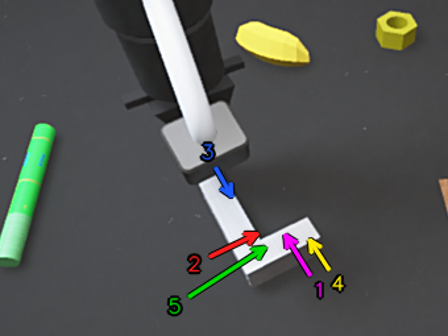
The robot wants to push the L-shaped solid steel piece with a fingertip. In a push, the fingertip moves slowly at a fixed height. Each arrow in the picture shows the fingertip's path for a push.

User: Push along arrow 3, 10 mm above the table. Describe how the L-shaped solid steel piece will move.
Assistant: It slides along with almost no turn.
